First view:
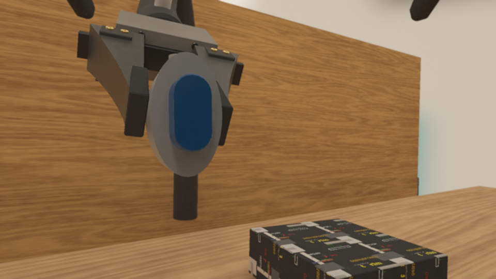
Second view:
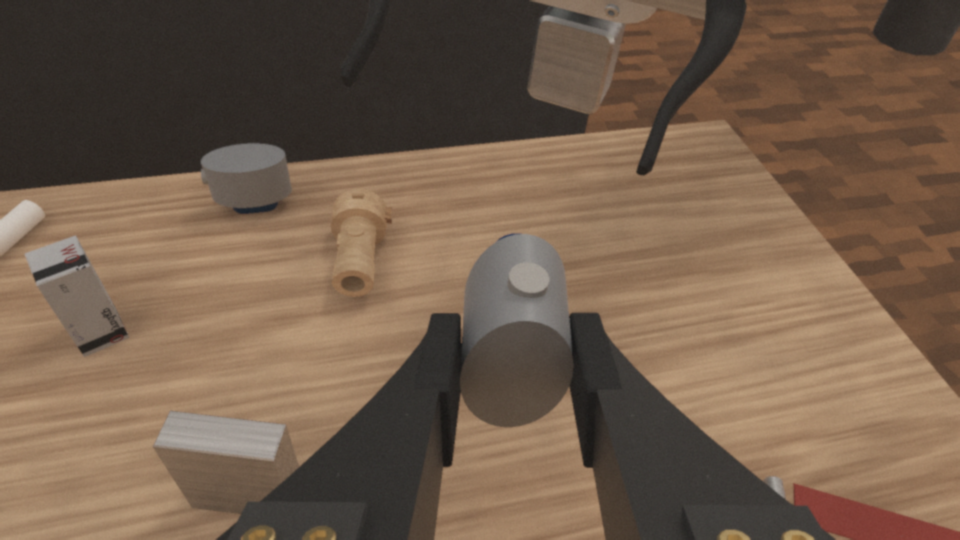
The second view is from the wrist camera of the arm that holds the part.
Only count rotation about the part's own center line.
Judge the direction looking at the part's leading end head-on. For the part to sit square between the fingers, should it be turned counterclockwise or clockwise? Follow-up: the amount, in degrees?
7 degrees clockwise
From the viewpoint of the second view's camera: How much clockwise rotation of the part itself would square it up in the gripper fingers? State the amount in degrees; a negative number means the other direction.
-7
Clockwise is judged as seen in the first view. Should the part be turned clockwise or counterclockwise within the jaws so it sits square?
Clockwise
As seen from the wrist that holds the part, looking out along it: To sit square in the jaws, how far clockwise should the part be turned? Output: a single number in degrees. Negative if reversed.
-7
